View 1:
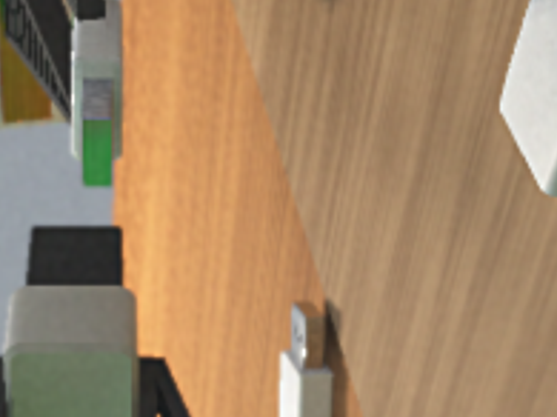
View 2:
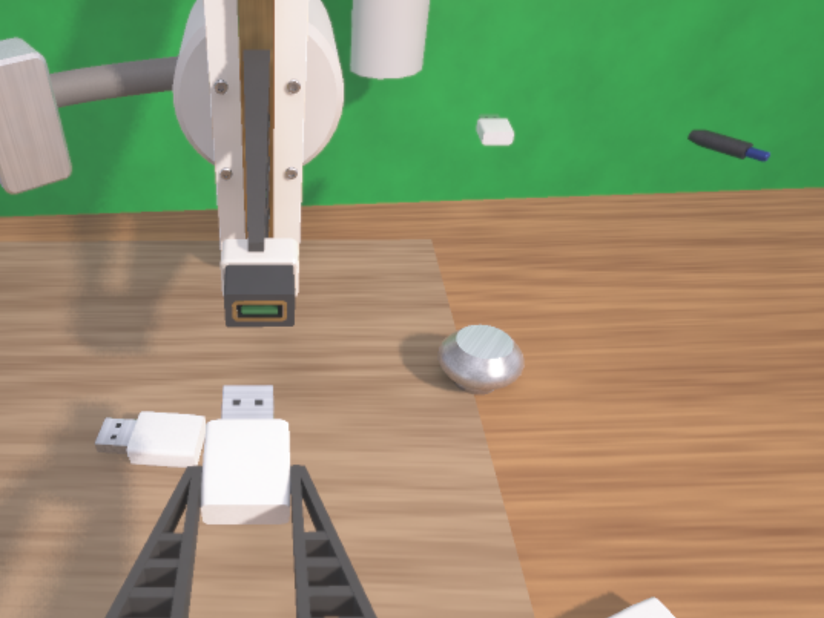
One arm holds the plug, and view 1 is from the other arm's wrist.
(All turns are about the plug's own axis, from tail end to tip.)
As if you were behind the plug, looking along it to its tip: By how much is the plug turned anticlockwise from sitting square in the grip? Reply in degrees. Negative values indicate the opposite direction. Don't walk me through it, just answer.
0
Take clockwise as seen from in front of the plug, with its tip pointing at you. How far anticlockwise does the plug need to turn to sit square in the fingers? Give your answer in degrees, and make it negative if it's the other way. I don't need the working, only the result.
0
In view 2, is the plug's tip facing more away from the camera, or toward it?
away
